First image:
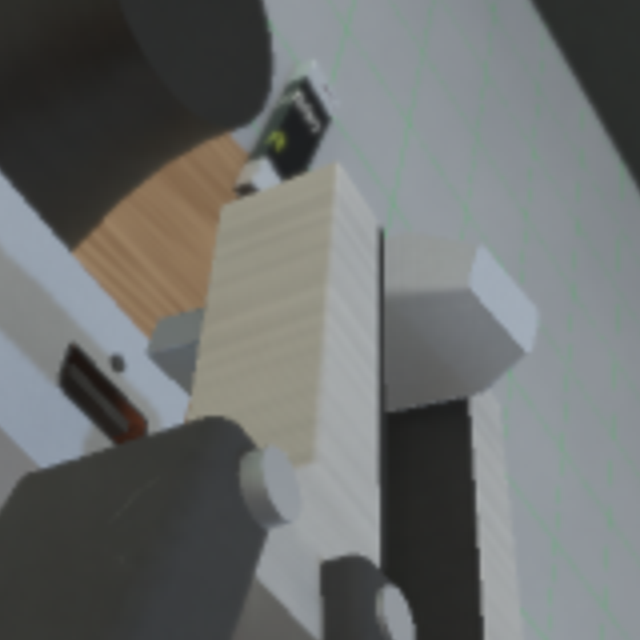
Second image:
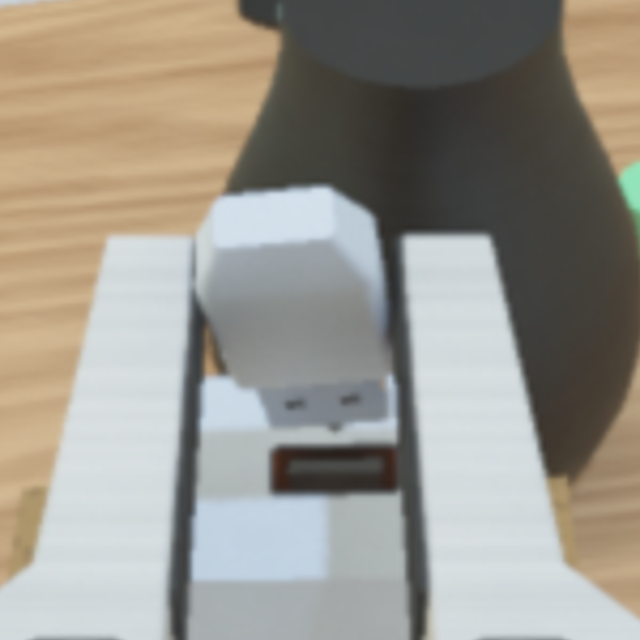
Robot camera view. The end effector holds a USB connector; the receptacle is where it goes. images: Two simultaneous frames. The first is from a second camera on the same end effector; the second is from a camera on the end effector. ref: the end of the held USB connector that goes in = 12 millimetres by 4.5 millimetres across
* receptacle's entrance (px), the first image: (104, 404)
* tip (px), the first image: (189, 373)
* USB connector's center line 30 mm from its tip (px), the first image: (444, 314)
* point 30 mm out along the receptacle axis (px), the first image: (365, 326)
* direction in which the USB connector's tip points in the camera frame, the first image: [-0.78, 0.28, 0.55]
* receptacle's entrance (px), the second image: (334, 469)
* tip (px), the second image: (329, 405)
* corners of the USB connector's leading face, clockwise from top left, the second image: (269, 388), (388, 379), (391, 421), (270, 431)
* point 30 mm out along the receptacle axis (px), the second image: (320, 286)
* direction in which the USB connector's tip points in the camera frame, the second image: [0.14, 0.60, 0.79]
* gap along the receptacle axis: 10 mm
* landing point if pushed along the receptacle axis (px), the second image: (334, 462)
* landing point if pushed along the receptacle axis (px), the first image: (105, 398)
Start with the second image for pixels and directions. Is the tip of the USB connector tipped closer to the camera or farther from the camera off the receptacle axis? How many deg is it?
farther, 10°
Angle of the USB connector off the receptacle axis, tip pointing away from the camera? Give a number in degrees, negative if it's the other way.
10
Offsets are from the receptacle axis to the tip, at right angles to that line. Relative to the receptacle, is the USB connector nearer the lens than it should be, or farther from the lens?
Farther
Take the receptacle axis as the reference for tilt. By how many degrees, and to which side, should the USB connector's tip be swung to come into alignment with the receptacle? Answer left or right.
5 degrees, left
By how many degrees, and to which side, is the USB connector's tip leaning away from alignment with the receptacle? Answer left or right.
5 degrees, right
